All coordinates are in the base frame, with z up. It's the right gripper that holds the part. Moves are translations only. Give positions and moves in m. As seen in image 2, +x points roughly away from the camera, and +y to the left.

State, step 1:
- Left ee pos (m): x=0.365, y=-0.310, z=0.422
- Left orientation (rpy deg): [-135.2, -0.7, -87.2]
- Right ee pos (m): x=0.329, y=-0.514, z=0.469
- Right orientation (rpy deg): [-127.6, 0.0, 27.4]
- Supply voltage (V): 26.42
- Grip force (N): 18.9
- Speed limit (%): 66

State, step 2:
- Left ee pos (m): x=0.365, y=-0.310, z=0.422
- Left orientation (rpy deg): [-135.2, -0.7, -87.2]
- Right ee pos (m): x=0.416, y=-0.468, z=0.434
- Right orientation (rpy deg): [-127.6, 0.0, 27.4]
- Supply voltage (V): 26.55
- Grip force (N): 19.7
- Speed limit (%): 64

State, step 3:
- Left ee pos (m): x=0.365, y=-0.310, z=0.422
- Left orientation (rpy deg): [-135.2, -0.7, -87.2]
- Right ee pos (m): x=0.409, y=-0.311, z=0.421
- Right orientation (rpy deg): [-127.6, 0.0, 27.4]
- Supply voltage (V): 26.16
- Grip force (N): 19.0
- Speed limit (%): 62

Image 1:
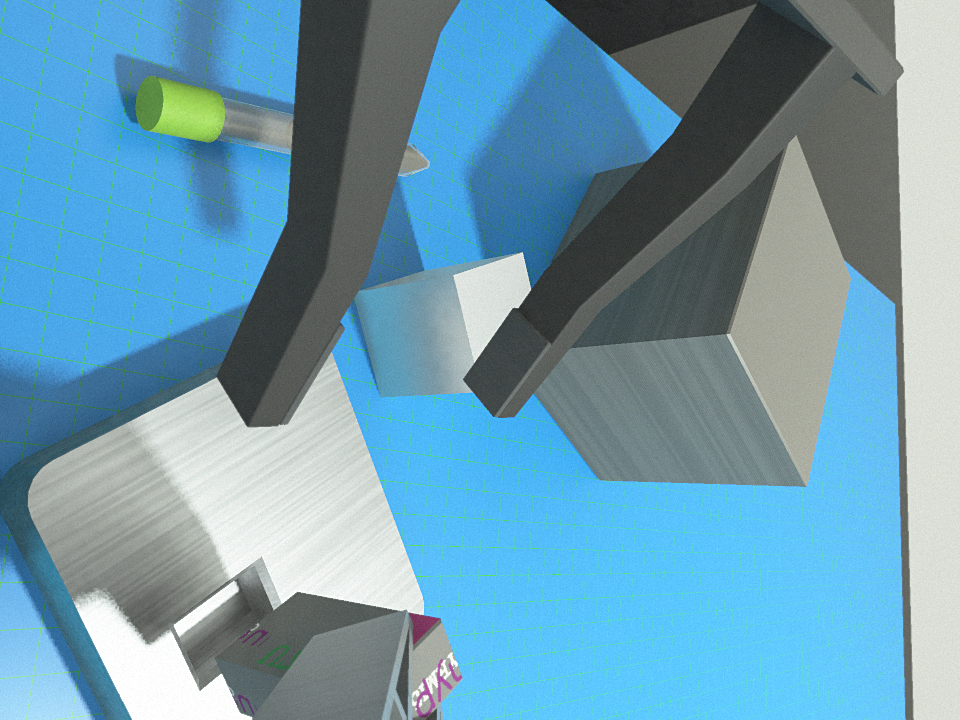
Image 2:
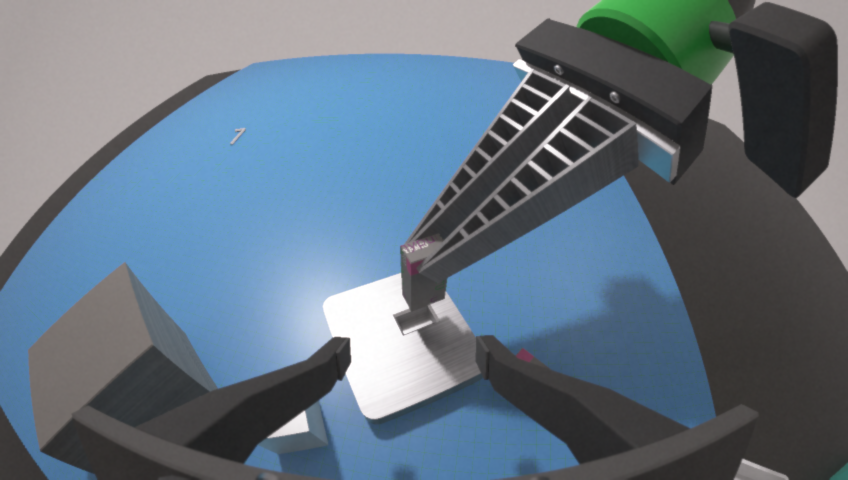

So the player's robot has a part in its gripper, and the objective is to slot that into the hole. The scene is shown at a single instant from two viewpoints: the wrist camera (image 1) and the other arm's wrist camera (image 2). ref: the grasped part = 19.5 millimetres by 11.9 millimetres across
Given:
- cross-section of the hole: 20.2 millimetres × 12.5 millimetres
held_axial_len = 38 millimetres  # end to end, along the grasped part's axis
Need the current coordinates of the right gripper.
x=0.409, y=-0.311, z=0.421

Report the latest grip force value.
19.0 N

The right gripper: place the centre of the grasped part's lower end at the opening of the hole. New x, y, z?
x=0.407, y=-0.307, z=0.403

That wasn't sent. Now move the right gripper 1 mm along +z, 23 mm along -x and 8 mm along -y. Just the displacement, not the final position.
x=-0.023, y=-0.008, z=0.001
